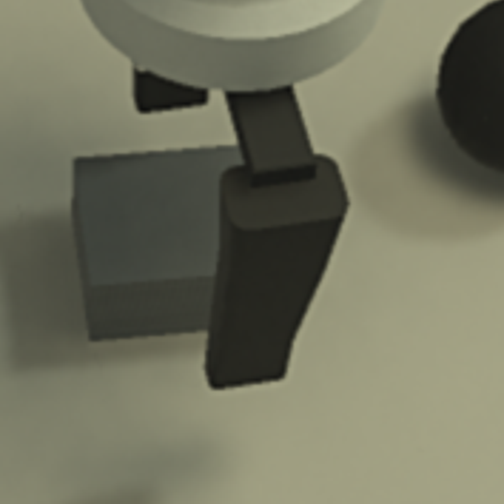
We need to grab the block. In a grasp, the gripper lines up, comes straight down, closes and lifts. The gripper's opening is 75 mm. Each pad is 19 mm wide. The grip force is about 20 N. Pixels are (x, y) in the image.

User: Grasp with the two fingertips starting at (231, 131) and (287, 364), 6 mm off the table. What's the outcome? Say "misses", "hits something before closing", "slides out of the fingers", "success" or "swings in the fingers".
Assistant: success
